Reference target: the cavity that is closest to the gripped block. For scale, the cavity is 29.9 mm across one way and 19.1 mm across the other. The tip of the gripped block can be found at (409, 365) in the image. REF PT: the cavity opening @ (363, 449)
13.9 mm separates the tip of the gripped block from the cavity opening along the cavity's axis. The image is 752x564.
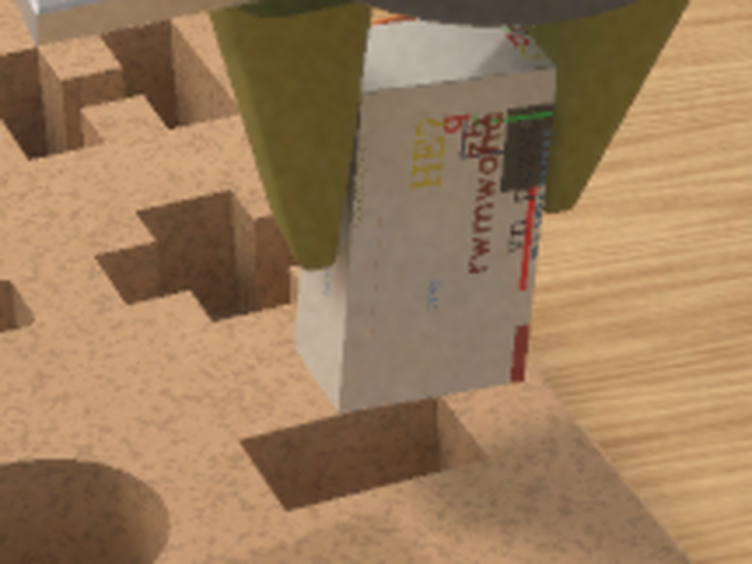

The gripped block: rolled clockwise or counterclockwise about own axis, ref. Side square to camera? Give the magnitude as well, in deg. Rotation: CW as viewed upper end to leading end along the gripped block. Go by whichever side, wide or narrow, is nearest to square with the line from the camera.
counterclockwise, 25.0°

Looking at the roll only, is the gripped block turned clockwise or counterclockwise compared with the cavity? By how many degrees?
0.0°

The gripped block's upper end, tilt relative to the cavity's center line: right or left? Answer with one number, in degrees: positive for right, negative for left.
5.9

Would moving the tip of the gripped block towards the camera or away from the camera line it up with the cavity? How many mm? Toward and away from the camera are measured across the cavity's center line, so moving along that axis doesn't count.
away, 1 mm

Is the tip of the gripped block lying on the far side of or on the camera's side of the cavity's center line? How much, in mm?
camera's side, 1 mm
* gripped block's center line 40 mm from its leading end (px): (431, 110)
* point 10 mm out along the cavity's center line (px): (360, 389)
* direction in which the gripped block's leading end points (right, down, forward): [-0.10, 0.84, 0.54]
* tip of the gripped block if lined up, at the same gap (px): (359, 365)
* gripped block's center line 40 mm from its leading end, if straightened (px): (399, 108)
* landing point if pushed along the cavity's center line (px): (412, 450)
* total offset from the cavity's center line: 7 mm
